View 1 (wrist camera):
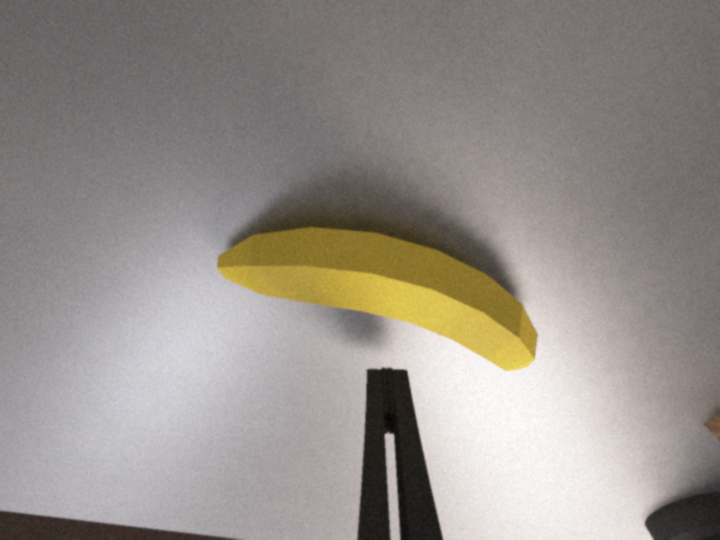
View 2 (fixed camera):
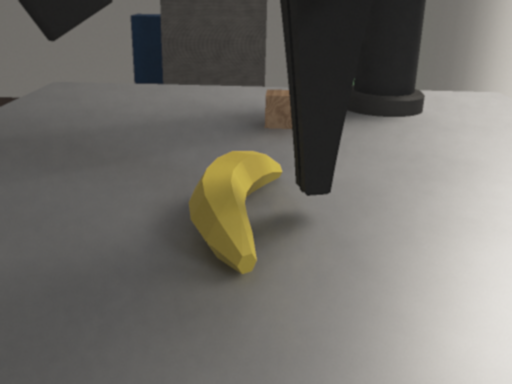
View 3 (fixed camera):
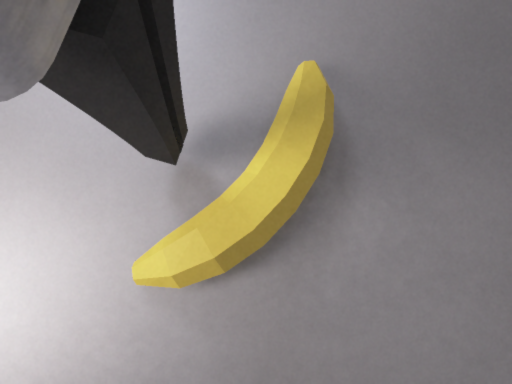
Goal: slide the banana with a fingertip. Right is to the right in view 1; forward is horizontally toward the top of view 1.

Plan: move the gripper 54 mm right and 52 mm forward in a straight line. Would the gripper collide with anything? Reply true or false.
true
